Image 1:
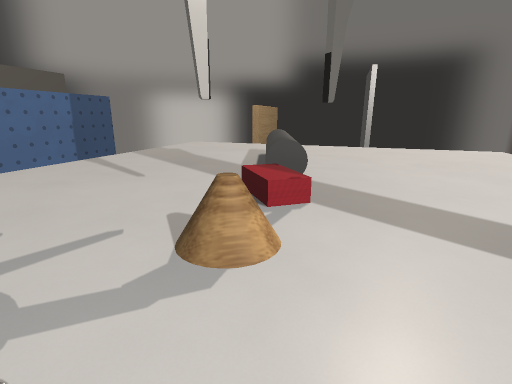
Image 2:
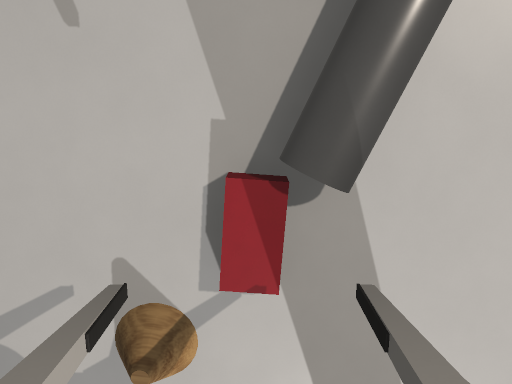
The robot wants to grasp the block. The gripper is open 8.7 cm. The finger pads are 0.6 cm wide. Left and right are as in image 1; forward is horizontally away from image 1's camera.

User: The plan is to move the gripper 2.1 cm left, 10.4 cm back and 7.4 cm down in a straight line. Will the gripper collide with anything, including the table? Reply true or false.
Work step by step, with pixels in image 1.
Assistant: Path of the gripper's tip: (271, 101) to (229, 281)
Height above the table: 6.7 cm to -0.7 cm
After 11.8 cm, a finger hits the table at (325, 240).
Answer: true
